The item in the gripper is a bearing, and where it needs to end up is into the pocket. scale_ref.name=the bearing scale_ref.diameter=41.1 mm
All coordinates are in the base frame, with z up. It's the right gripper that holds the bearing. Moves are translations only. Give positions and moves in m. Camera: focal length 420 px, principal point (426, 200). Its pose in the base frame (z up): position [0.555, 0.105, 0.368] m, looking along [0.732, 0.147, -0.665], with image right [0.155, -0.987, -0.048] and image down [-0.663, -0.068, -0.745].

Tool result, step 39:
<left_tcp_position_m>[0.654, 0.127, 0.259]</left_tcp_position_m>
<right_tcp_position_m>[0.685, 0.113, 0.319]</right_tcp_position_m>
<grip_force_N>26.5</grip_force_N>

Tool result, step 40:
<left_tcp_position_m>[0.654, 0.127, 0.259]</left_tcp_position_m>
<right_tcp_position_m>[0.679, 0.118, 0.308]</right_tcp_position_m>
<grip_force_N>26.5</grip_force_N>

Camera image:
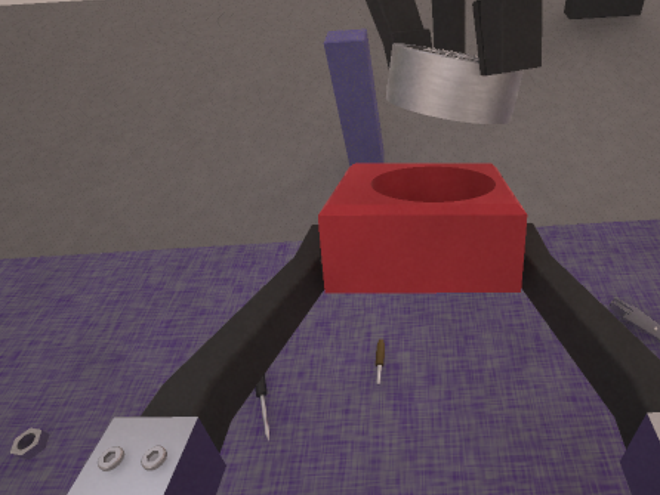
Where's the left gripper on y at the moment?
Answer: 0.127 m
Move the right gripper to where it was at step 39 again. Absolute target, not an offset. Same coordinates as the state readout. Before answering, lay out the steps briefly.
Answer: Now at [0.679, 0.118, 0.308]
Move by [0.006, -0.005, 0.011]
x: 0.679 + 0.006 = 0.685
y: 0.118 - 0.005 = 0.113
z: 0.308 + 0.011 = 0.319
Answer: [0.685, 0.113, 0.319]
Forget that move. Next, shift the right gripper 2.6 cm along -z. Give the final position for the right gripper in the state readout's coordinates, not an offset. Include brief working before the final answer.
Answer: Now at [0.679, 0.118, 0.308]
Move by [0.000, 0.000, -0.026]
x: 0.679 + 0.000 = 0.679
y: 0.118 + 0.000 = 0.118
z: 0.308 - 0.026 = 0.282
Answer: [0.679, 0.118, 0.282]
